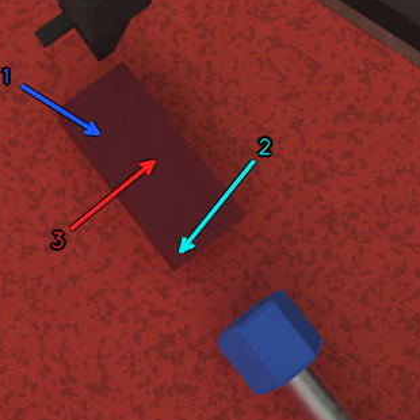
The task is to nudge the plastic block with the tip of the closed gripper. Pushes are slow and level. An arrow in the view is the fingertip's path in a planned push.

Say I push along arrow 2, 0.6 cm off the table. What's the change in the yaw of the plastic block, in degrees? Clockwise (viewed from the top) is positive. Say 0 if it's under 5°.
36
